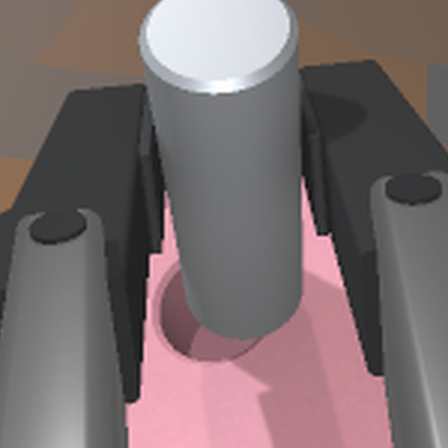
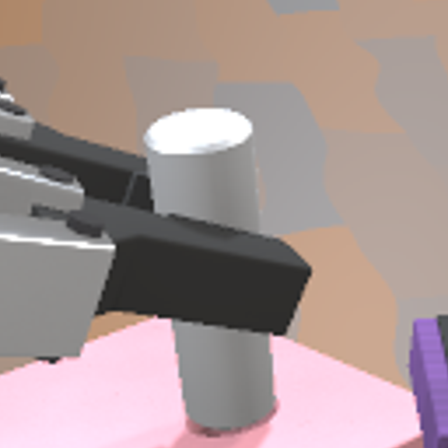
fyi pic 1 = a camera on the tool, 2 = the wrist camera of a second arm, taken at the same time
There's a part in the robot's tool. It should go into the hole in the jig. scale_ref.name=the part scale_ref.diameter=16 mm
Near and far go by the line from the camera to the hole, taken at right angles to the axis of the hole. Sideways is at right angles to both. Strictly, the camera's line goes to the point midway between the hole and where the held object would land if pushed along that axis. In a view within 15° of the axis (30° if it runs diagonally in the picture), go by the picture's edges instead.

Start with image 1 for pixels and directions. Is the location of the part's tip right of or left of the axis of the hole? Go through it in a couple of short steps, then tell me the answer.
Tip at (244, 287), hole at (214, 301)
Gap along the axis ≈ 3.9 mm
Pushed straight in, it lands at (251, 300)
Its miss has a component of 32.7 px right
Scale that way ≈ 7.28 px/mm
Offset = 32.7 / 7.28 = 4.5 mm
=> right
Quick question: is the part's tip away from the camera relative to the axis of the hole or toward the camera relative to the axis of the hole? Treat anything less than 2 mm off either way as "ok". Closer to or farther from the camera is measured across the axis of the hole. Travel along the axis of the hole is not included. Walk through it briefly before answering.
Image 1: tip at (244, 287), hole at (214, 301)
Image 2: tip at (230, 404), hole at (229, 412)
Let g be the gap along the axis, d the offset away from image 1's camera, and s the offset to the right in image 1
s ≈ 4.5 mm
In image 1 it looks -0.4 mm out along the axis: 0.52 g + 0.85 d - 0.03 s = -0.4
In image 2 it looks 1.2 mm out along the axis: 0.9 g + 0.25 d - 0.36 s = 1.2
Solving: g = 3.9 mm, d = -2.7 mm
=> toward
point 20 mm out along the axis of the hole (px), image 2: (210, 308)
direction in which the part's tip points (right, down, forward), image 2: [0.09, 0.80, 0.59]
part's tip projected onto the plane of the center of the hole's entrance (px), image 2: (233, 424)
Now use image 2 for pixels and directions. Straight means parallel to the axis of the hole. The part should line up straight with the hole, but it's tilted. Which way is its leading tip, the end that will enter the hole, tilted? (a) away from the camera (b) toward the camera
a
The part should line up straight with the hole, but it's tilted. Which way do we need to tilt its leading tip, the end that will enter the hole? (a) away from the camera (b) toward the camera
b
